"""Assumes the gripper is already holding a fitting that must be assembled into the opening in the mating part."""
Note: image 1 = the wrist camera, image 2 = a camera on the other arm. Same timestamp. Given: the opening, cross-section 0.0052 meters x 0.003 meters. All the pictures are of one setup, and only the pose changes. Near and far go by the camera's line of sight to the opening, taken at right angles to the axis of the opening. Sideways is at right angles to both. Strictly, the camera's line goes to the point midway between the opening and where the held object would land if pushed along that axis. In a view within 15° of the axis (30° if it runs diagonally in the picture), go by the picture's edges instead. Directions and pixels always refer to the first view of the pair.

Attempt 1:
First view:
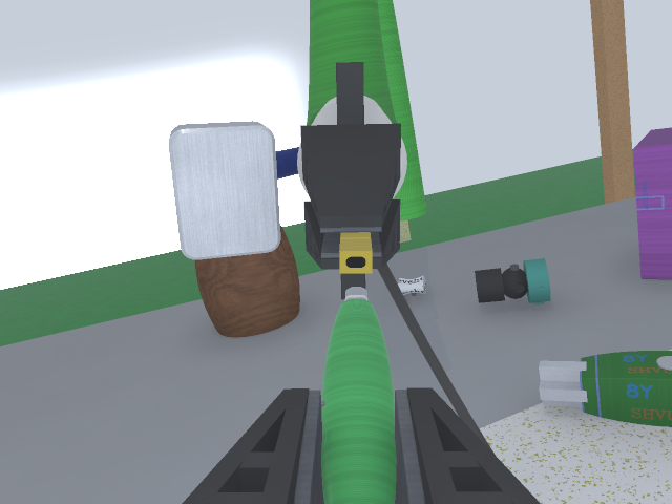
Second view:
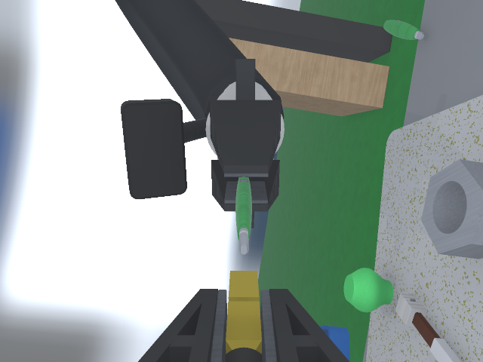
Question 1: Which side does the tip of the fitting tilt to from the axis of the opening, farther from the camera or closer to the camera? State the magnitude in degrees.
0.0°

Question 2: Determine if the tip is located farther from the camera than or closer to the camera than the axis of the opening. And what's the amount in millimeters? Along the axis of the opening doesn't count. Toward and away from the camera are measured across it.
0.0 mm
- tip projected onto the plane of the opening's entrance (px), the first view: (355, 262)

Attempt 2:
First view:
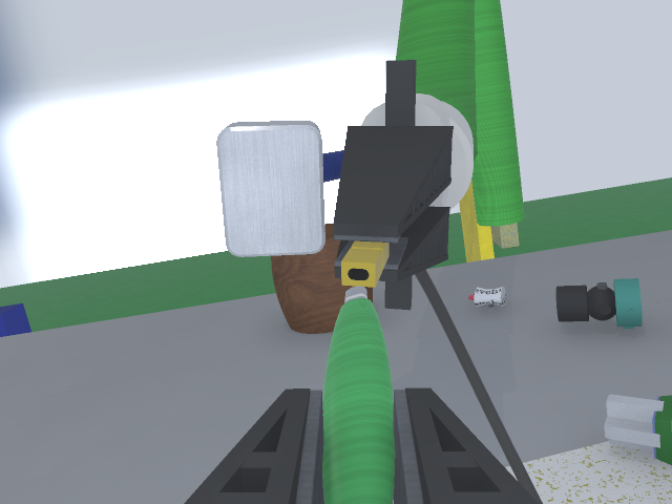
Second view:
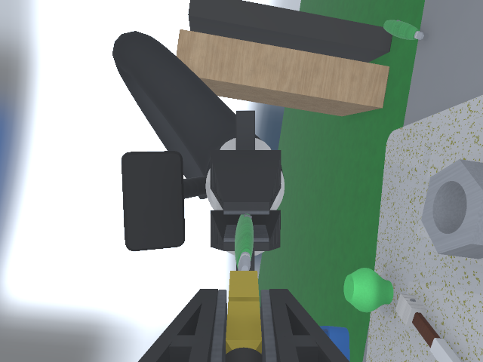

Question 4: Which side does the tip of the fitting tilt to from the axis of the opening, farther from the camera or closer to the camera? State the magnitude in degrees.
5.3° farther
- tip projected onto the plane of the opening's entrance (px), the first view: (363, 275)

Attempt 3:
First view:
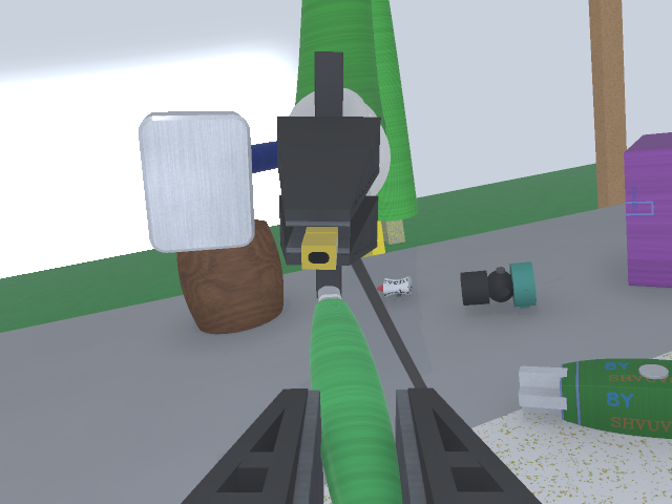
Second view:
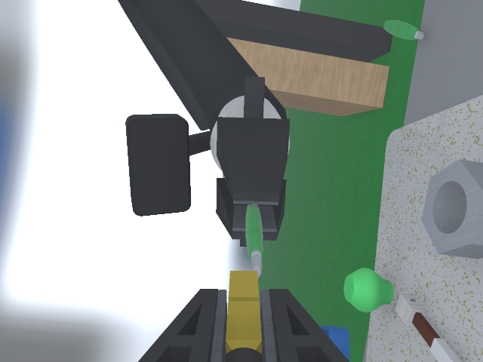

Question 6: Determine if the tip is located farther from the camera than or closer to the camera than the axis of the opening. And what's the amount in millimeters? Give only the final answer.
2.9 mm farther
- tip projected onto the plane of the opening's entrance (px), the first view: (330, 270)

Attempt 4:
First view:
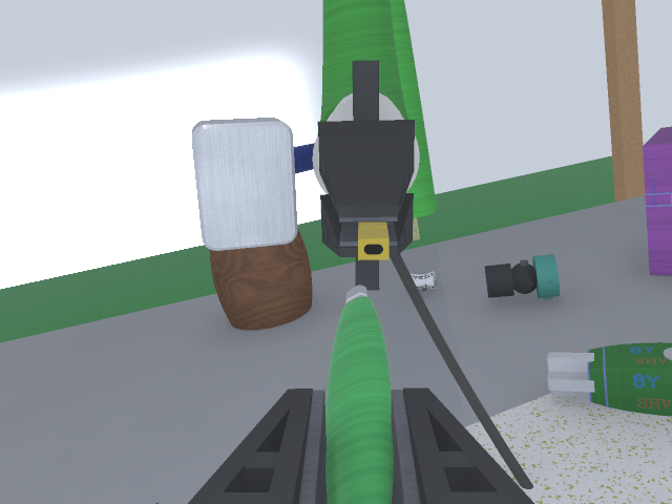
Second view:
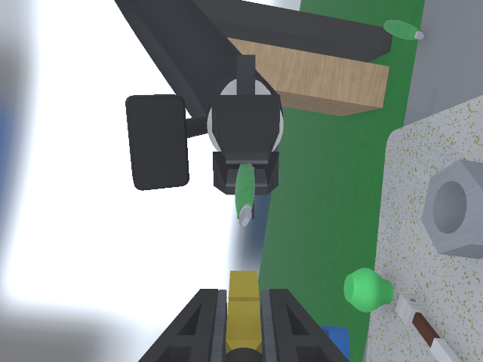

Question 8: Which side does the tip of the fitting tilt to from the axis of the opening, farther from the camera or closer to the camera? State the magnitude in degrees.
0.1° farther

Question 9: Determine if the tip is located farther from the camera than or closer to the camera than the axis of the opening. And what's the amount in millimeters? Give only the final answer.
0.4 mm farther
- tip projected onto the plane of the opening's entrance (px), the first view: (357, 251)
